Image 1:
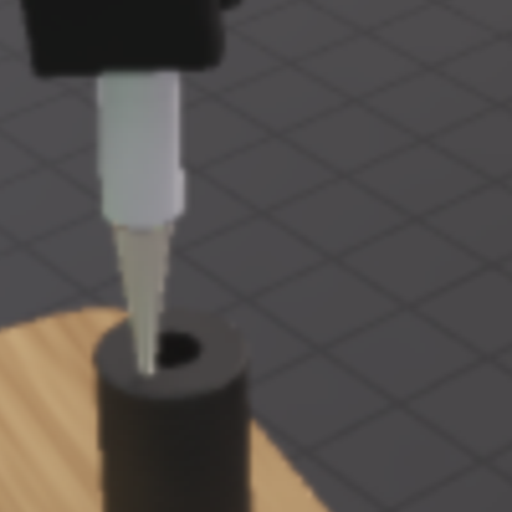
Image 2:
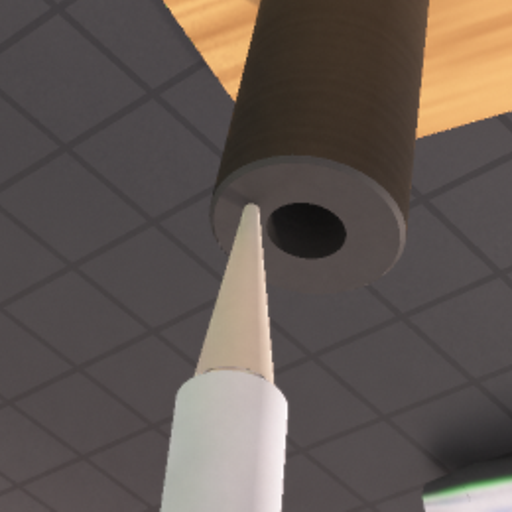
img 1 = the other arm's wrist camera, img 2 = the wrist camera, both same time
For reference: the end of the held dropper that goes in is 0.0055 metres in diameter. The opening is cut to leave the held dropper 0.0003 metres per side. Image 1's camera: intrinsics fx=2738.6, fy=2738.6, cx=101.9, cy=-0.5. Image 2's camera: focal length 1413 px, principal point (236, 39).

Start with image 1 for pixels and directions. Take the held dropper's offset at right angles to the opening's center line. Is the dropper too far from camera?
No

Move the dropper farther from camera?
Yes

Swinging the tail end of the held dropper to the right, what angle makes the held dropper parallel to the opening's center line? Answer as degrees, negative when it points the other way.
-1

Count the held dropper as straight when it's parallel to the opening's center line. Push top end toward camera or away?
toward

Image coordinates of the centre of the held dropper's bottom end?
(146, 372)

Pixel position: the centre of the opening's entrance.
(170, 349)

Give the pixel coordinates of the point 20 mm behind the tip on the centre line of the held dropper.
(141, 182)

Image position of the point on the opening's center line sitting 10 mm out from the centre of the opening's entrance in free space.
(166, 261)

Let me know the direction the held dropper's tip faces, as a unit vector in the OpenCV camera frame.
[0.03, 0.92, 0.39]

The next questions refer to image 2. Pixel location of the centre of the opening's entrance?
(306, 231)

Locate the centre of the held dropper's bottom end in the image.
(251, 209)

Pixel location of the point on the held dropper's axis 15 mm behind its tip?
(234, 376)

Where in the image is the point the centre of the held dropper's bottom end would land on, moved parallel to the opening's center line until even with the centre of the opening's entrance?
(252, 207)

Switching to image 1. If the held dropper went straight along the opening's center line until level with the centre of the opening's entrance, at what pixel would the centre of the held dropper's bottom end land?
(146, 374)
